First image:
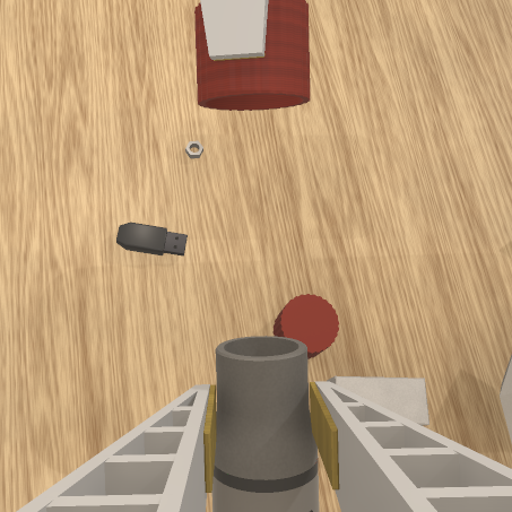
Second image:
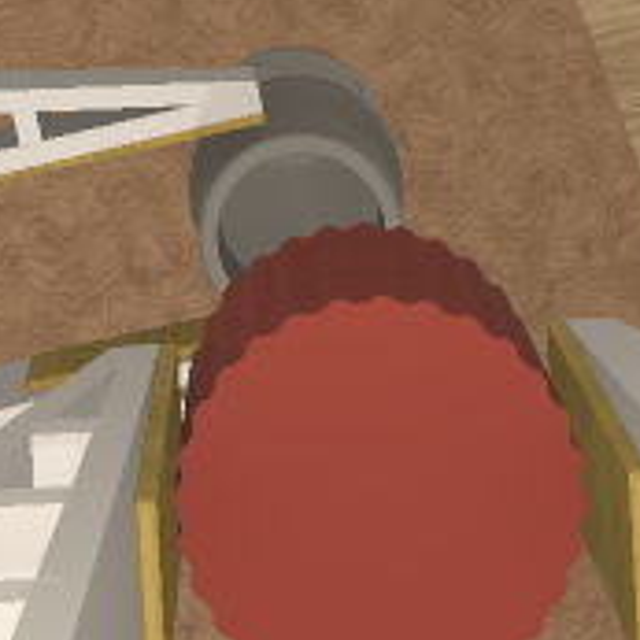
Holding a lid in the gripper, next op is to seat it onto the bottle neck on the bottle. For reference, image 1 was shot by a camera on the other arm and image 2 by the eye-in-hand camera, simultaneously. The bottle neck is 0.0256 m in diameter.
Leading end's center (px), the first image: [253, 102]
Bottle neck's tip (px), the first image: [261, 346]
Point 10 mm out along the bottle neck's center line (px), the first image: [260, 310]
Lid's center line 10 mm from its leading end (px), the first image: [252, 66]
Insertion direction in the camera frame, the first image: [0.03, 1.00, 0.05]
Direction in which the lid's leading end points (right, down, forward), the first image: [0.03, 1.00, 0.06]
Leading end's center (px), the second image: [363, 398]
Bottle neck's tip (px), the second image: [301, 236]
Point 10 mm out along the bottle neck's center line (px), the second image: [303, 255]
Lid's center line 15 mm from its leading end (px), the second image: [372, 455]
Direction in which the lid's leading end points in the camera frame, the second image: [0.00, -0.01, 1.00]
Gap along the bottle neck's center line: 68 mm
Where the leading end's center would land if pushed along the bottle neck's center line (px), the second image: [333, 228]
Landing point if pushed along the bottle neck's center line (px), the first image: [260, 342]
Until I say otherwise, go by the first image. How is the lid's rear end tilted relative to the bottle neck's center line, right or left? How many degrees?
0°
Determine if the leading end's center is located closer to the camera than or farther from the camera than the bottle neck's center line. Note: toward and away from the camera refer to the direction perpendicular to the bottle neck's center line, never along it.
Farther
